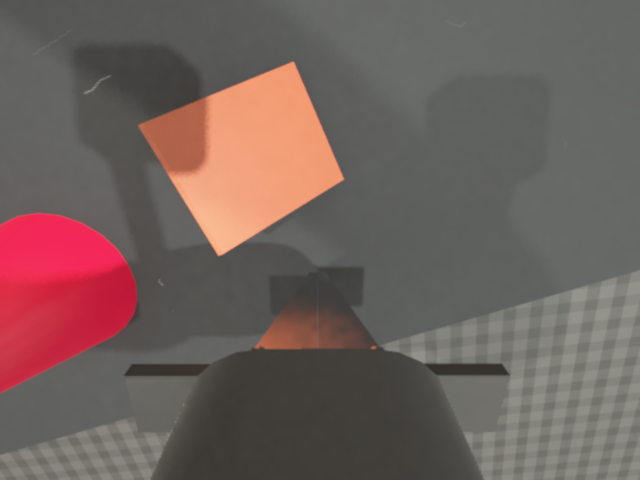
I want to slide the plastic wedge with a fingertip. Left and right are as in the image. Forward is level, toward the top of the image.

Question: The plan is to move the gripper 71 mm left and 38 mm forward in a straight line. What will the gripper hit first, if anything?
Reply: The plastic wedge
